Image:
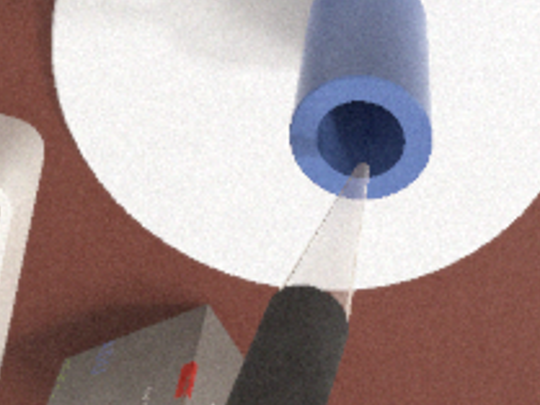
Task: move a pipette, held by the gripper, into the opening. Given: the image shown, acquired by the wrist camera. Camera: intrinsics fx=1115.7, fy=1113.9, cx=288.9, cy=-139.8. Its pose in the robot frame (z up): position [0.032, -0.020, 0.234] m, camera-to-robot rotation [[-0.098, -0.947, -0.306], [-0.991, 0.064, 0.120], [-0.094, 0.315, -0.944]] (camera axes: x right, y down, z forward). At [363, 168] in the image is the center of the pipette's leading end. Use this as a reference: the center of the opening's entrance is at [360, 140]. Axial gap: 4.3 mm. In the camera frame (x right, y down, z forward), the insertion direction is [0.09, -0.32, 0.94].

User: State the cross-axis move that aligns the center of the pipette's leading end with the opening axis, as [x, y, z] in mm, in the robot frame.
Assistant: [2.8, 0.4, 0.0]

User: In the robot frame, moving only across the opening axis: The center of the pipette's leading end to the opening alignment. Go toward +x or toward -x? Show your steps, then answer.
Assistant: Move to the right ≈ -0.7 mm, along [-0.13, -0.99, 0.00]
Move away from the viewer ≈ -2.8 mm, along [-0.99, 0.13, 0.00]
x: -0.7 × -0.13 + -2.8 × -0.99 = 2.9 mm
Answer: +x

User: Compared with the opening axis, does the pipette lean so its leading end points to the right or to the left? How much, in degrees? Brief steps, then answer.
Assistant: Leading end at [363, 168]
50 mm back along its center line: [286, 377]
If it were straight, that would be at [350, 396]
The difference has a component of 64.6 px to the left
At about 7.91 px/mm, that's 64.6 / 7.91 = 8.2 mm
Its rear end leans asin(8.2 / 50) = 9° that way, so its leading end points to the right
Answer: Right, 9°

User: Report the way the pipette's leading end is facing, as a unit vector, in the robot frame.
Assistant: [-0.05, -0.16, -0.99]

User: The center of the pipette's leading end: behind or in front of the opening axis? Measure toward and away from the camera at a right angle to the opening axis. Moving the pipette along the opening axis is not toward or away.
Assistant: Behind

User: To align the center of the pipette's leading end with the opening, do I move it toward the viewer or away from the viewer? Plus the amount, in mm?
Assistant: Toward, 2.8 mm

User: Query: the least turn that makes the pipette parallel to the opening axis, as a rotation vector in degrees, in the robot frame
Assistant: [9, -3, 0]

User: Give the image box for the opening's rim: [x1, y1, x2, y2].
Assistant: [316, 101, 404, 178]

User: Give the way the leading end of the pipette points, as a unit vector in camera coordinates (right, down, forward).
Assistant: [0.25, -0.28, 0.93]

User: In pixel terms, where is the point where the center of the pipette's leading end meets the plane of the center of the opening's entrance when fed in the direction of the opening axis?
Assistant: [363, 154]
